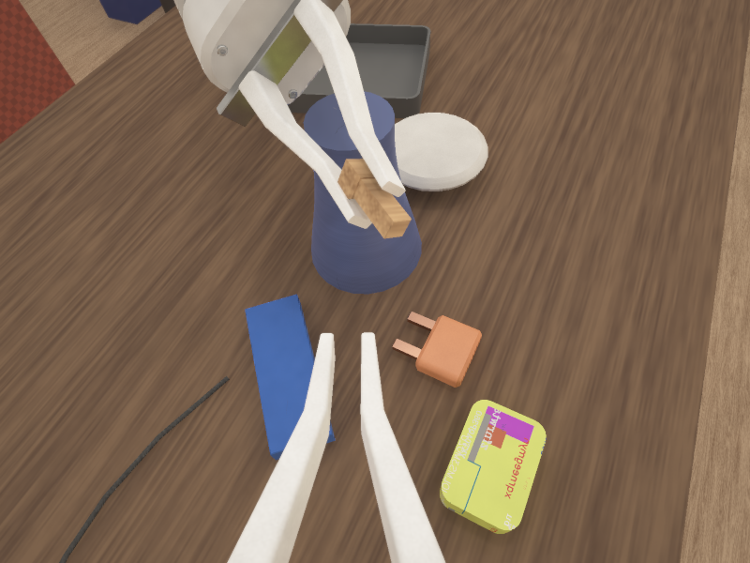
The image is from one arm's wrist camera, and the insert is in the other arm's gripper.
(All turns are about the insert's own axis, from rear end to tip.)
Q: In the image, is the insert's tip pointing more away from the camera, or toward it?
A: toward
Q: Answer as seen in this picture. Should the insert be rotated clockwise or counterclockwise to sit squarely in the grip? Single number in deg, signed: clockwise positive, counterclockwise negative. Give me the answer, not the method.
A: 23
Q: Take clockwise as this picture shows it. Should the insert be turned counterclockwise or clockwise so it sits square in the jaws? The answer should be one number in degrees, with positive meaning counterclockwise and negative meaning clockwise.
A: -23
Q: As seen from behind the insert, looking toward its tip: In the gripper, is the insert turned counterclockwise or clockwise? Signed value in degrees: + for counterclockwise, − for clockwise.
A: -23
